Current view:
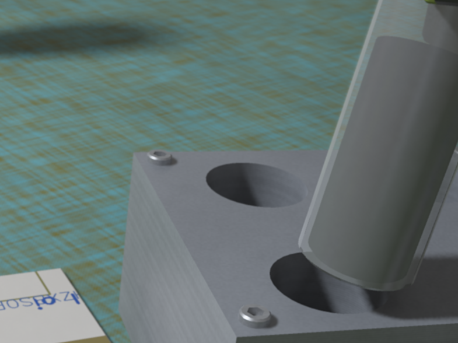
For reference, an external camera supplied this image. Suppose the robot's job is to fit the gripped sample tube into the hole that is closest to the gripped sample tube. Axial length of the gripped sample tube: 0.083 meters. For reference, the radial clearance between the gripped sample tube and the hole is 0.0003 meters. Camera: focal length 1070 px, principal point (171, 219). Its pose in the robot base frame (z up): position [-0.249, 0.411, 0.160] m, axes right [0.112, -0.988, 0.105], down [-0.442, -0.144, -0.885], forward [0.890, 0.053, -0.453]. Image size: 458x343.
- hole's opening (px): (329, 281)
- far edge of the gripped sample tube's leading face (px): (357, 243)
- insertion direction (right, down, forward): [-0.10, 0.89, 0.45]
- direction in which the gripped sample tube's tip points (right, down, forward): [-0.25, 0.89, 0.39]
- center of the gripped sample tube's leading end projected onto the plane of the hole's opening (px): (349, 288)
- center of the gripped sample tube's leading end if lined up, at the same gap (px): (334, 256)
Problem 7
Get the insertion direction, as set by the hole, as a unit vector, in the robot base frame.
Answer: [0.00, 0.00, -1.00]
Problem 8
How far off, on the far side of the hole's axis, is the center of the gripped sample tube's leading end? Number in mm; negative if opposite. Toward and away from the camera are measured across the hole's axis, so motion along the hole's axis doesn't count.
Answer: -1.1
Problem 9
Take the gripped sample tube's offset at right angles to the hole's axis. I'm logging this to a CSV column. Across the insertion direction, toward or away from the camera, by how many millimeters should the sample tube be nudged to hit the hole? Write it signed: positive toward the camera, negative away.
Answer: -1.1
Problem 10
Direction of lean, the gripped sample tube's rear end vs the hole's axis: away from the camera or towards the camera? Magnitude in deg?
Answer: away, 5°
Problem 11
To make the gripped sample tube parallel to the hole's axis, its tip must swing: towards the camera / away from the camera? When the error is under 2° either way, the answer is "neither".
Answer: away
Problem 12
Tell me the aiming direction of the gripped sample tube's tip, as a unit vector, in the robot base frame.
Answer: [-0.07, 0.14, -0.99]
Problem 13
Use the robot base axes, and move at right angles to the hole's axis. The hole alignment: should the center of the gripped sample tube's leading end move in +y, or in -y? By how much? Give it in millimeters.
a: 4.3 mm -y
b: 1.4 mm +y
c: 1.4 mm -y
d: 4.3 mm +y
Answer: d
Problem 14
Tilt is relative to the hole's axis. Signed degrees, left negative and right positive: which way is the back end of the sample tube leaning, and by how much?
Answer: +7°
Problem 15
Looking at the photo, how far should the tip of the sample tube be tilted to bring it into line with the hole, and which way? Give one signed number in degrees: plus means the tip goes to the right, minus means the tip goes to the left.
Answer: 7°
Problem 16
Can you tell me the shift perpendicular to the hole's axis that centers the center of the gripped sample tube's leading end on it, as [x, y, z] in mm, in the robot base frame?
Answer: [1.7, 4.3, 0.0]
